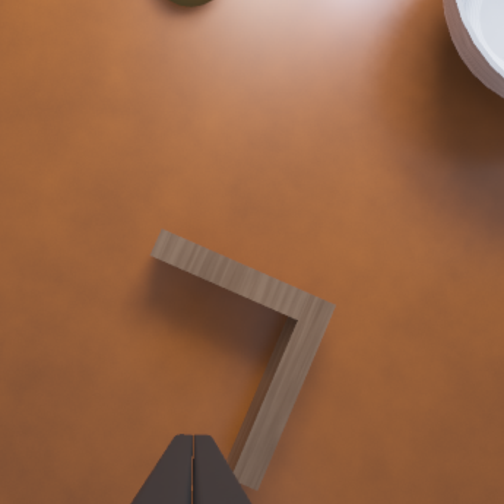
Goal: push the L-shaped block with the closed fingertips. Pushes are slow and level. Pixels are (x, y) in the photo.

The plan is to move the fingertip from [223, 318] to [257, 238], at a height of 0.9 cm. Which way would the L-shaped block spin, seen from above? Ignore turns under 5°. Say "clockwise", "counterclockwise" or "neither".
clockwise
